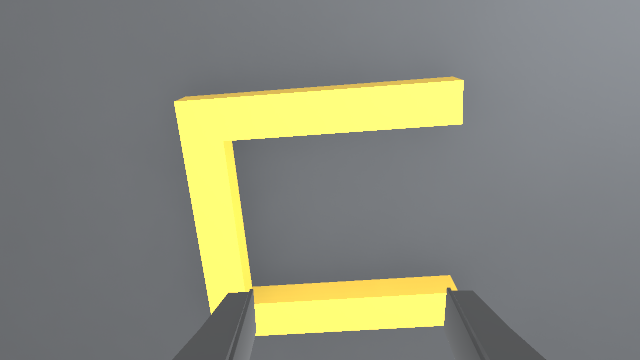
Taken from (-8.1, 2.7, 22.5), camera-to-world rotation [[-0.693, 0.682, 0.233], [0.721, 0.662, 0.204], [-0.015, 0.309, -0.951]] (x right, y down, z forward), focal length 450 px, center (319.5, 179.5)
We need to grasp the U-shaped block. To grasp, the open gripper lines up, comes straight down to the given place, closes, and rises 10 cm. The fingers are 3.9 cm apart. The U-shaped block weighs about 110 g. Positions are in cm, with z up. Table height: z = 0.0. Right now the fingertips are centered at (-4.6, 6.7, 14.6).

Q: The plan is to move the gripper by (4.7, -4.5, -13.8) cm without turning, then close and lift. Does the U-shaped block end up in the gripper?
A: Yes

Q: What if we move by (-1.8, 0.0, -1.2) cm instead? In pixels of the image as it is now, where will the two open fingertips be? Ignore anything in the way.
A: (317, 227) and (494, 225)

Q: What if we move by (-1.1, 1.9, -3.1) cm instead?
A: (351, 260) and (494, 259)

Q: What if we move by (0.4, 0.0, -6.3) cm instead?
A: (275, 209) and (389, 208)
